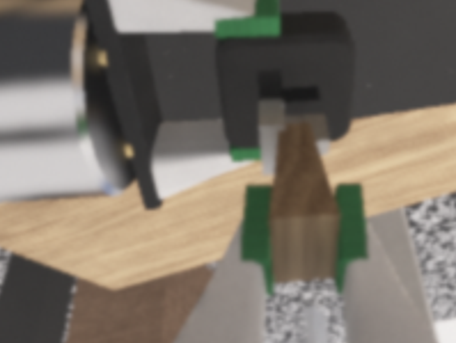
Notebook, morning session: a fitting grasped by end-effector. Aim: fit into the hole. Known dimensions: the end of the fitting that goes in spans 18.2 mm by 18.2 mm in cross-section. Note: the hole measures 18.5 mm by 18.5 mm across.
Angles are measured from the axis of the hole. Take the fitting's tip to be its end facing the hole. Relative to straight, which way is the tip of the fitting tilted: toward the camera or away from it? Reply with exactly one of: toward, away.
toward

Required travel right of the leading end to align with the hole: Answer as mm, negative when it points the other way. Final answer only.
0.2
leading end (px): [292, 122]
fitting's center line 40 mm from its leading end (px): [304, 242]
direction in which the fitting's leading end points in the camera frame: [-0.10, -0.59, 0.80]
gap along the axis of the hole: 10.7 mm
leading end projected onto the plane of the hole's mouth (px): [290, 99]
